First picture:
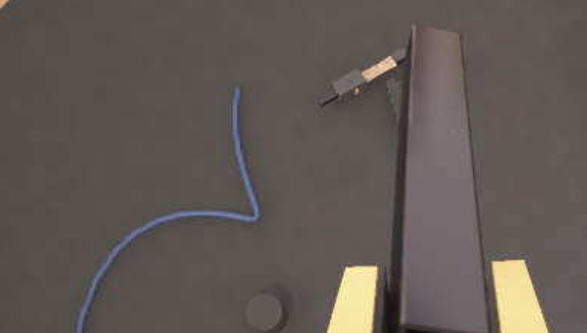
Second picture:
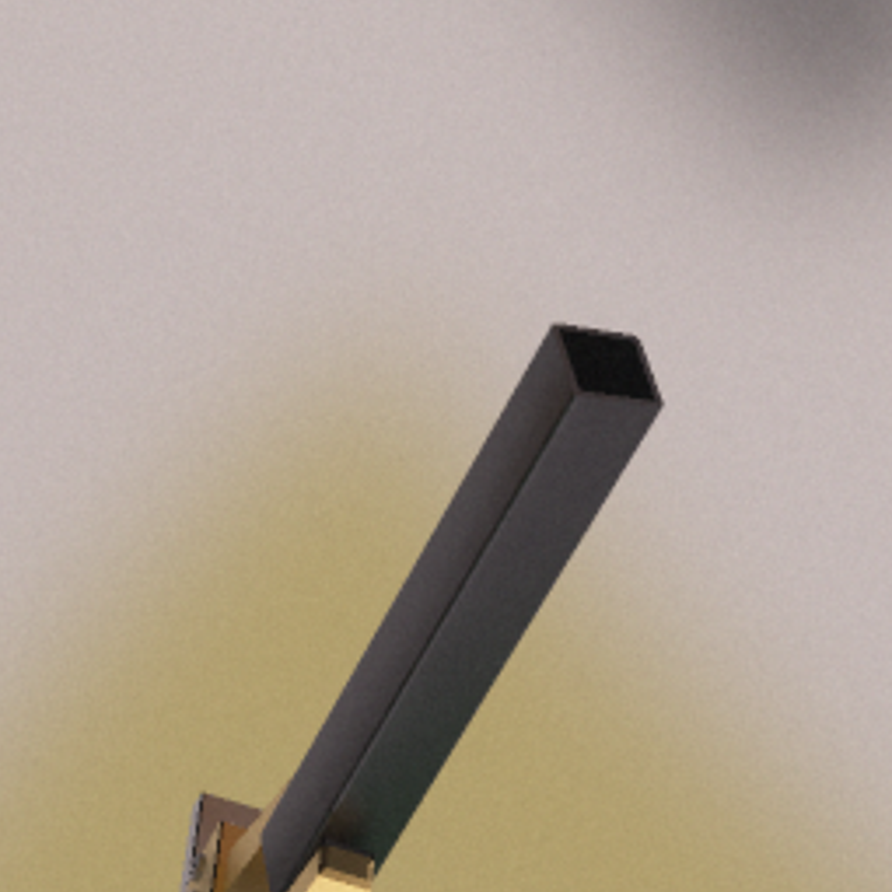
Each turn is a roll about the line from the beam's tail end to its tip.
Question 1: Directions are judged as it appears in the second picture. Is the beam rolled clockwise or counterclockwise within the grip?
counterclockwise
